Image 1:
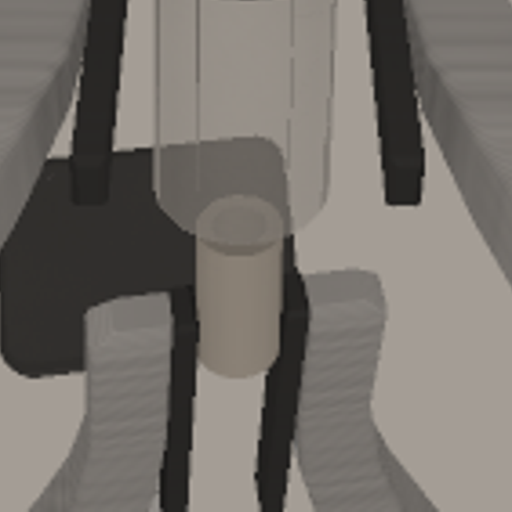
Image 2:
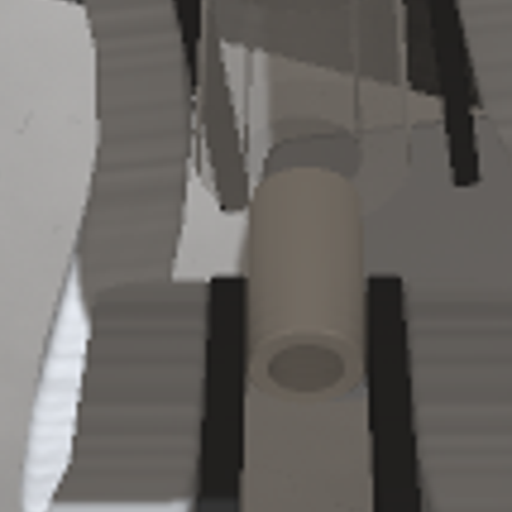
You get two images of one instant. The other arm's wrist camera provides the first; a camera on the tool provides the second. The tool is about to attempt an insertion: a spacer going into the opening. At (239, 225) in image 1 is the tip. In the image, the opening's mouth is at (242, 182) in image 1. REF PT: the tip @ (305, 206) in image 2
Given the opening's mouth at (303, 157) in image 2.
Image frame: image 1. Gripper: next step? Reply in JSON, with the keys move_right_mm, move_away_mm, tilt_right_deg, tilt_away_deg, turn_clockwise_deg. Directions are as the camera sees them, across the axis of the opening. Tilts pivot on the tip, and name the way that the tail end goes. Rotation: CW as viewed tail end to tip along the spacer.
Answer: {"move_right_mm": 0.2, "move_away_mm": 0.1, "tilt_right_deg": 0, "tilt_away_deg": 0, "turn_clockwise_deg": 0}
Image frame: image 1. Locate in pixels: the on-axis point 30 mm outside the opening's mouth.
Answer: (237, 438)
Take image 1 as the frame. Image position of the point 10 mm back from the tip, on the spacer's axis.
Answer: (238, 312)
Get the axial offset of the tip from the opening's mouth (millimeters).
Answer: 4.7
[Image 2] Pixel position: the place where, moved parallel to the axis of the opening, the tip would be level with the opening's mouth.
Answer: (305, 157)
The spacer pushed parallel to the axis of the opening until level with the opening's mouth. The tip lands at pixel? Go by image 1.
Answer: (240, 182)
